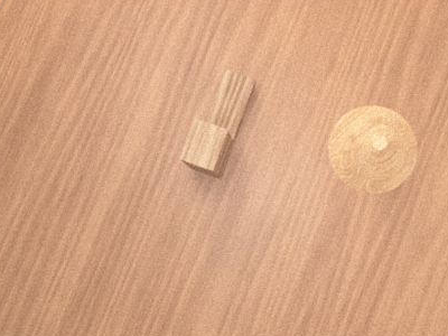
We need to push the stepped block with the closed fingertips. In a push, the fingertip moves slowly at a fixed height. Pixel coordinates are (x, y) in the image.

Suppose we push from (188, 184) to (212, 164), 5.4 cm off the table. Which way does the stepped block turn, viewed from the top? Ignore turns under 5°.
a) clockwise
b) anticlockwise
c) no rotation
b
